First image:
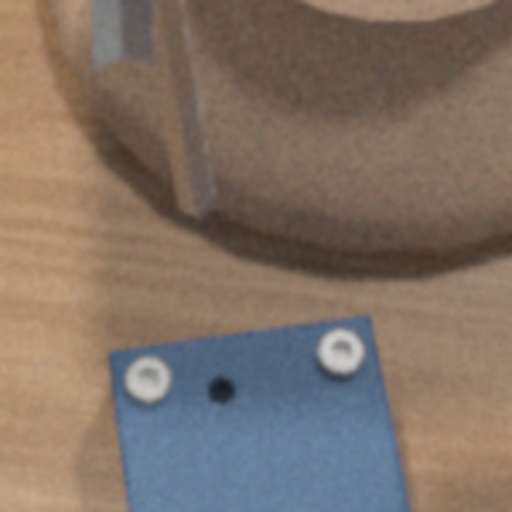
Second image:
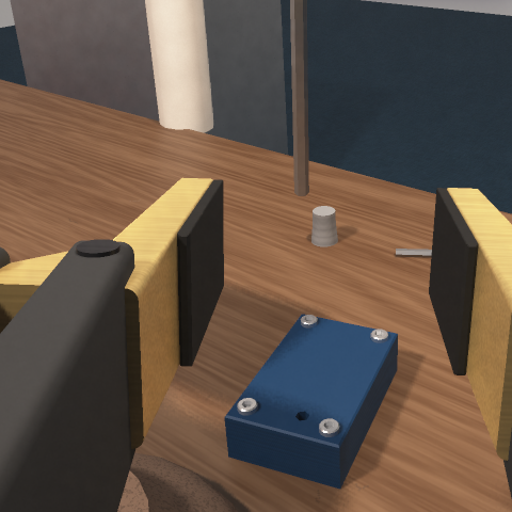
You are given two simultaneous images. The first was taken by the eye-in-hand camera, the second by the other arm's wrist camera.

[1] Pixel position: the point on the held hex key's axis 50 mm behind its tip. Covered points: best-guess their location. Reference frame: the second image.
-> (298, 9)
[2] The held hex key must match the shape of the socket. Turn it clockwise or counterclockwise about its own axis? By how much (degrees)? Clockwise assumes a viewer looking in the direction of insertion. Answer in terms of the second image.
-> Can't tell exactly from this view: somewhere between 10 degrees clockwise and 19 degrees counterclockwise. I'd look again from closer, or from another side.
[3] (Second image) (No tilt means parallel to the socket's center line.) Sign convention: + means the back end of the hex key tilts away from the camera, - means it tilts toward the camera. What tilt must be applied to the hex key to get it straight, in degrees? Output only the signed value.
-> +6
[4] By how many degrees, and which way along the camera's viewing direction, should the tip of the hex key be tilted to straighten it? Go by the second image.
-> 6° toward the camera
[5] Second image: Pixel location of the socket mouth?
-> (302, 415)
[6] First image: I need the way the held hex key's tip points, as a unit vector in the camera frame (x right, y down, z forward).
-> [0.13, 0.47, 0.87]
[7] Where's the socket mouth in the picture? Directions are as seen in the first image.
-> (221, 390)
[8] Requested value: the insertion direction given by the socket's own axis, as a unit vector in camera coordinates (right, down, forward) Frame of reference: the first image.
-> [0.06, 0.41, 0.91]
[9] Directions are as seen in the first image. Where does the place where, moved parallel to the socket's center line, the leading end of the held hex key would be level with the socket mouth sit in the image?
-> (199, 390)
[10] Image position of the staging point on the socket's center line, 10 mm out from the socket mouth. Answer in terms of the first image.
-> (222, 373)
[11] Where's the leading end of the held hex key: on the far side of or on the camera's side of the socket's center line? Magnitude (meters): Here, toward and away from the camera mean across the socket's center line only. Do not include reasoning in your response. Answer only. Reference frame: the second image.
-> camera's side, 0.002 m
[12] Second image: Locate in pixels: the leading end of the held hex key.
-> (301, 193)
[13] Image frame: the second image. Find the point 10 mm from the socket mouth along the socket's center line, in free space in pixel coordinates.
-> (301, 390)
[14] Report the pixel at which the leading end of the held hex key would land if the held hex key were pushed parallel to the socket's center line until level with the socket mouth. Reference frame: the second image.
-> (311, 419)
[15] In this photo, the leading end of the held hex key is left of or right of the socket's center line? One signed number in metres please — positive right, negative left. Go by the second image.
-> 0.003
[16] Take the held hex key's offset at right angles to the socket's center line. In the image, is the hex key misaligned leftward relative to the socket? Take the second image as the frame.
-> No
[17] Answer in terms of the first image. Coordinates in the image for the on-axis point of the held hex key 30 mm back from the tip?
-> (170, 53)
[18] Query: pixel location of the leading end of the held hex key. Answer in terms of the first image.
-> (196, 200)
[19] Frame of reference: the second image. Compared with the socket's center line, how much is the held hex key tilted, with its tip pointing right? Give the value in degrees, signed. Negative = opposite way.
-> -1
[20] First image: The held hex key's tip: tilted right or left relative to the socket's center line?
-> right
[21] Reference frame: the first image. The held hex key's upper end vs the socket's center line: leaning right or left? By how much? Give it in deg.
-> left, 4 degrees
